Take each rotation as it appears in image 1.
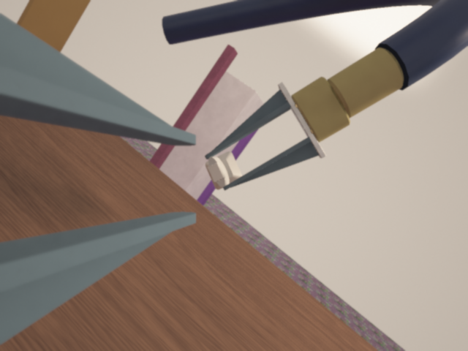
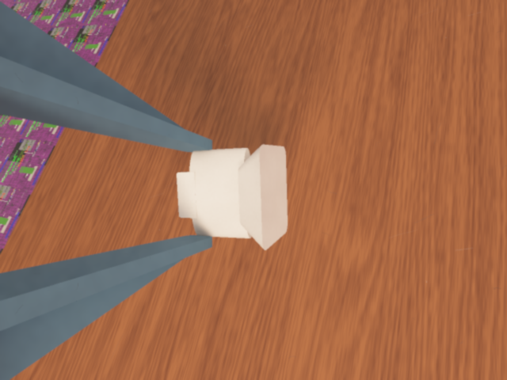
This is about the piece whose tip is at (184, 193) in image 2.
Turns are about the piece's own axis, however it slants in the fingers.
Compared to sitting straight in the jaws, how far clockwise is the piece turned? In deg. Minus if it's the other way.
6
